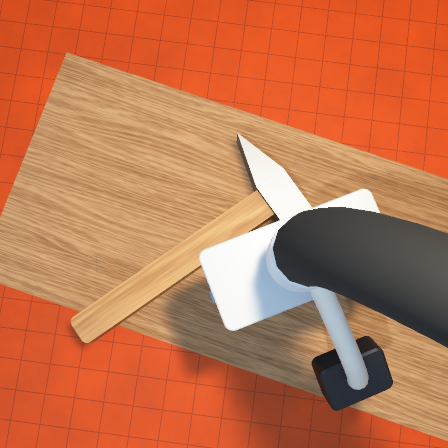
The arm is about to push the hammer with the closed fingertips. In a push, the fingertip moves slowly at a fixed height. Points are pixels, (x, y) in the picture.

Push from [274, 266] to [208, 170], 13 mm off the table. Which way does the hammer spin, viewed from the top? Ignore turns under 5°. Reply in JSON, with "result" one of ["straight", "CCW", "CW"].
{"result": "CW"}
